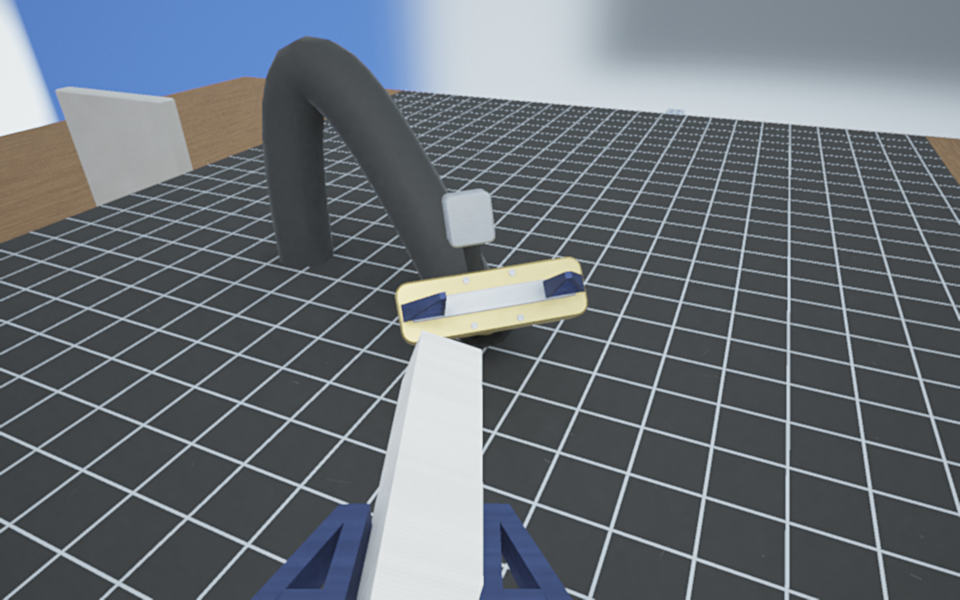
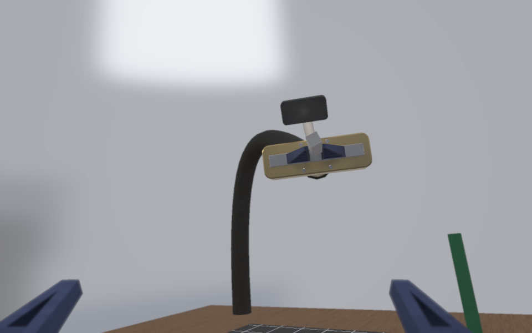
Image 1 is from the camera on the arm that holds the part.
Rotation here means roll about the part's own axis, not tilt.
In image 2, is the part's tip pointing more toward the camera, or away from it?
Toward
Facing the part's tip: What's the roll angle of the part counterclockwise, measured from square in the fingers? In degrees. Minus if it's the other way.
21
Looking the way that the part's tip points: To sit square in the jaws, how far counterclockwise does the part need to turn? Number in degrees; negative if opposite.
21
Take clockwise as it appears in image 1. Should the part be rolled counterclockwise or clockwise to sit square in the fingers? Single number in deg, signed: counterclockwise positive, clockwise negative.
21
